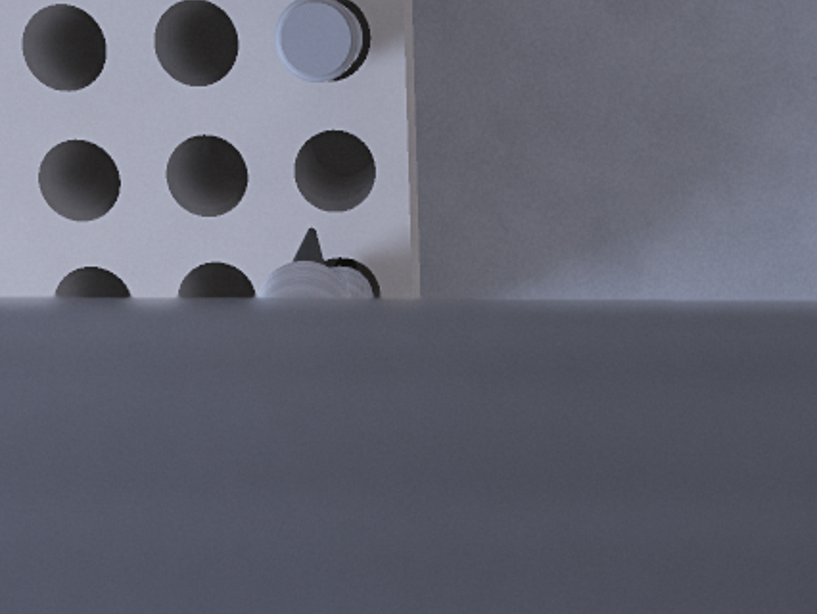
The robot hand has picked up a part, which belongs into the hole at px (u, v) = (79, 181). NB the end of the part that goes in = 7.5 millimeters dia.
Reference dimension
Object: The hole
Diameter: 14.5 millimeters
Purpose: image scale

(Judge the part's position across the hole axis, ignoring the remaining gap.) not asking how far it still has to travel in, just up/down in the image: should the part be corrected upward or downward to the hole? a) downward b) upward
b

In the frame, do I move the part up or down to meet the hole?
up

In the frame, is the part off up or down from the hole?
down

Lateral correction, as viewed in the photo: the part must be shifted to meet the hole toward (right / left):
Left

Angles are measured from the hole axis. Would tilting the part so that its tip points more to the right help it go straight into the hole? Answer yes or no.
yes

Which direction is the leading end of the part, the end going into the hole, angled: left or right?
left
